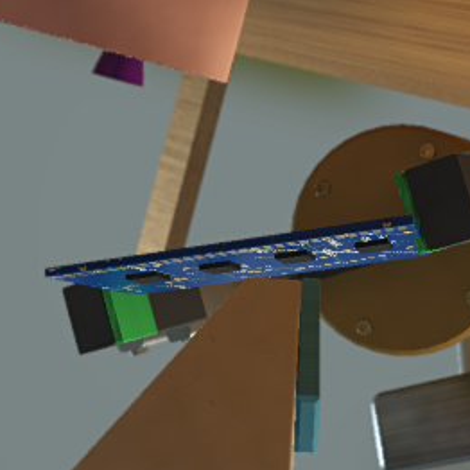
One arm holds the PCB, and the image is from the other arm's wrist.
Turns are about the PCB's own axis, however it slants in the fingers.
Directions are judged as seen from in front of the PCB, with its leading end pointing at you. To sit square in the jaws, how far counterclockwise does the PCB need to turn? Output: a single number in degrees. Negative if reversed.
+7
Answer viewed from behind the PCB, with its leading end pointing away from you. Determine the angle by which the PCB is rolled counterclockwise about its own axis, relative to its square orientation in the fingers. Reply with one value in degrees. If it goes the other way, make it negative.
+7
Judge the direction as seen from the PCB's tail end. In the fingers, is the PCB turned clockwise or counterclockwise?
Counterclockwise
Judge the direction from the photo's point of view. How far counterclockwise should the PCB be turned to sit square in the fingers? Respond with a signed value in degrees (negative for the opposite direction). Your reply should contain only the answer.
+7
